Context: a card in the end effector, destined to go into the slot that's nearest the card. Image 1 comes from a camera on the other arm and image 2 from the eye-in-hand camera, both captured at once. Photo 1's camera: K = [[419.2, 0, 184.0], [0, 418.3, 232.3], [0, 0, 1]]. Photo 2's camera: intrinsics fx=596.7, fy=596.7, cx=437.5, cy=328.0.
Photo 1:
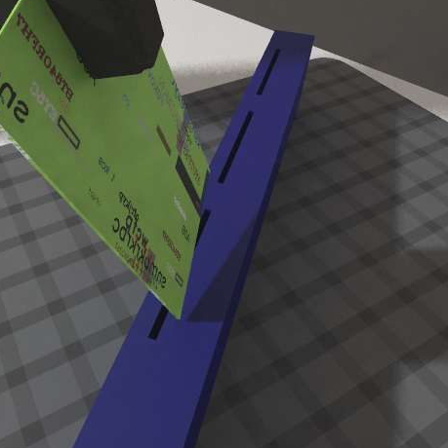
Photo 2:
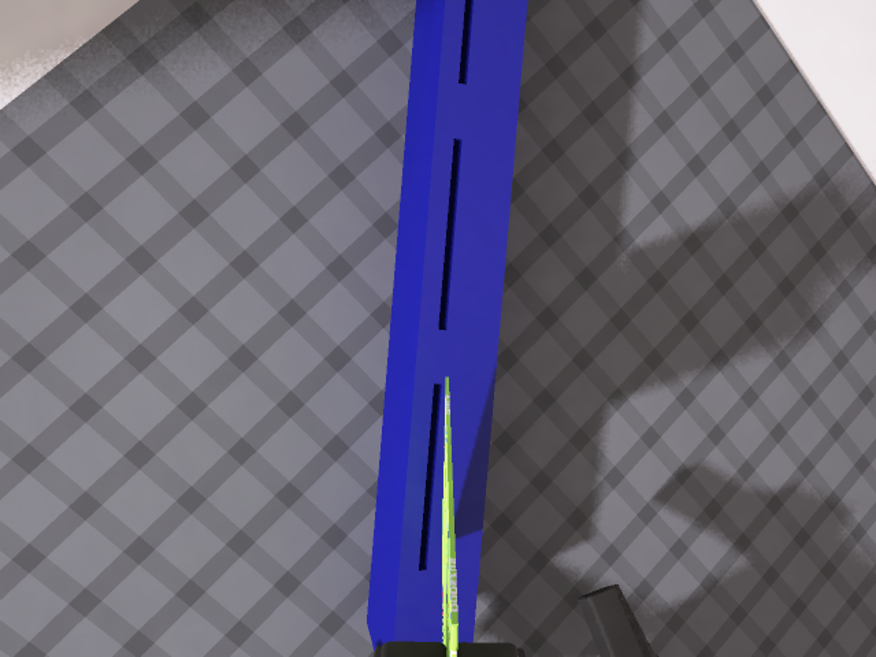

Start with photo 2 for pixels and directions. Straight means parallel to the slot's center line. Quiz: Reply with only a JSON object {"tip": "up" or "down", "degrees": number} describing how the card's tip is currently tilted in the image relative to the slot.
{"tip": "up", "degrees": 15}

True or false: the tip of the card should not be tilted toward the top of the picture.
True

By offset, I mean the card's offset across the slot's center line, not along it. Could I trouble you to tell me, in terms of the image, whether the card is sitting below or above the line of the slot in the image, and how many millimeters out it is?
Above, 5.5 mm

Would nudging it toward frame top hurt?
Yes

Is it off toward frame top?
Yes

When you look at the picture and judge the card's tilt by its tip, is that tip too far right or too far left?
The tip is too far right.

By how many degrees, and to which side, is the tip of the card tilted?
14° to the right

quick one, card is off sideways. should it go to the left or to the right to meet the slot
to the left

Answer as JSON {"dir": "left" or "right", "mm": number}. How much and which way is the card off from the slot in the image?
{"dir": "right", "mm": 2.3}

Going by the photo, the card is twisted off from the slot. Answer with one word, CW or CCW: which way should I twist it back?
CW
